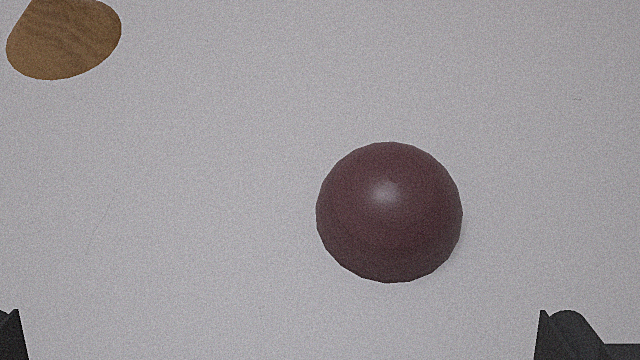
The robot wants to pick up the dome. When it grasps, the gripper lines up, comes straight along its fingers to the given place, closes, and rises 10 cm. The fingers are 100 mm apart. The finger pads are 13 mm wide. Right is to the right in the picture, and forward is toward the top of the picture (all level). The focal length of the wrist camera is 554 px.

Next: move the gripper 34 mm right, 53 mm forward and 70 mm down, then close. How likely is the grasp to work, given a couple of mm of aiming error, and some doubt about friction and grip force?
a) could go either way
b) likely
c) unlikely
a

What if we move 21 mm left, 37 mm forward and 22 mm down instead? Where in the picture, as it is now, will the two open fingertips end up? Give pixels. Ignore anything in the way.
[22, 220] and [399, 219]

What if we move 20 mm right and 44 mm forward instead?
[158, 150] and [583, 149]

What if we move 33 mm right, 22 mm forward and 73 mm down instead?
[248, 328] and [553, 329]

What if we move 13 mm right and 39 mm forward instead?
[126, 170] and [560, 169]

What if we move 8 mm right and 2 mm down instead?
[69, 338] and [575, 340]
